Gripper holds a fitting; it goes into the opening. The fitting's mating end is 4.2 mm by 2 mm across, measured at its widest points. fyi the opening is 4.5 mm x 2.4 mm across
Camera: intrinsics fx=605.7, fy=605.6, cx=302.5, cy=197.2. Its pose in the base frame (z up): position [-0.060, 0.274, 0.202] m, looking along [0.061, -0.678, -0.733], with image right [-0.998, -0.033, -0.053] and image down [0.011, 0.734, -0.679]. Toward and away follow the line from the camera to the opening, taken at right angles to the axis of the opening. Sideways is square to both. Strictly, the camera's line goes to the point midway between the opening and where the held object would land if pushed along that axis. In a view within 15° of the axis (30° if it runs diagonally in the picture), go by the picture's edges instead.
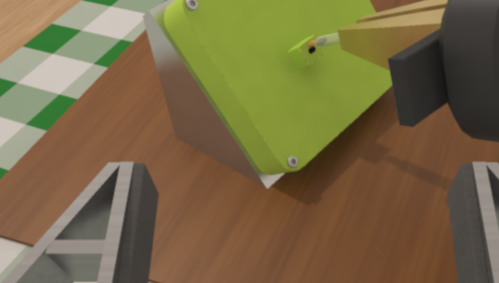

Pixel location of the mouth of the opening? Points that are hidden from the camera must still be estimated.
(312, 49)
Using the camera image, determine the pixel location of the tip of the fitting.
(310, 43)
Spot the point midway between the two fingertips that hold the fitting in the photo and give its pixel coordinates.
(352, 32)
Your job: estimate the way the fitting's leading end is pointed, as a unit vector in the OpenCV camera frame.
[-0.65, -0.06, 0.76]
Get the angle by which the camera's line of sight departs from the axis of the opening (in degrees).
41°
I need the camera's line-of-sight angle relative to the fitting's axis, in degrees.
42°
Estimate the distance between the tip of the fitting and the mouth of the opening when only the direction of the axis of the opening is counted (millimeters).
1.2 mm
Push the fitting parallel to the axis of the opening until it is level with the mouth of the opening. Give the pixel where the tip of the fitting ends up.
(308, 44)
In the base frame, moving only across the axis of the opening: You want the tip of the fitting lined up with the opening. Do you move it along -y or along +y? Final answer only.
+y
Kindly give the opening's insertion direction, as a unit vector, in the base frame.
[0.64, -0.47, -0.61]
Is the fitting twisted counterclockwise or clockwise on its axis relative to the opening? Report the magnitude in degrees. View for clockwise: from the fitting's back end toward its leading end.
Hard to tell from this view: somewhere between 5° clockwise and 27° counterclockwise. A closer look or another angle would help.
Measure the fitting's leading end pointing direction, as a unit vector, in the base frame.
[0.69, -0.54, -0.48]
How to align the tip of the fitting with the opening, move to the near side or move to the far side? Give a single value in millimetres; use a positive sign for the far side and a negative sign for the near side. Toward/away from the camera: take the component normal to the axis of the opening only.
0.6
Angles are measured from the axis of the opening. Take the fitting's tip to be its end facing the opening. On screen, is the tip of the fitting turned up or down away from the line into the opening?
up
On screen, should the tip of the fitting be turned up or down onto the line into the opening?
down
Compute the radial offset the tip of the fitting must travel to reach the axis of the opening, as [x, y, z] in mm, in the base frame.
[-1.4, 0.9, -2.2]
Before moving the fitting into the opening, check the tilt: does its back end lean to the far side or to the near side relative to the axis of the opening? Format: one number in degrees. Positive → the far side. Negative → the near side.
1
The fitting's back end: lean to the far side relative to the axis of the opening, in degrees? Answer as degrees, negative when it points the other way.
1
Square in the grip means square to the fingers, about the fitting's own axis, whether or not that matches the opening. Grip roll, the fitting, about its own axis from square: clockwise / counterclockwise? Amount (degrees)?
Hard to tell from this view: somewhere between 16° clockwise and 17° counterclockwise. I'd look again from closer, or from another side.
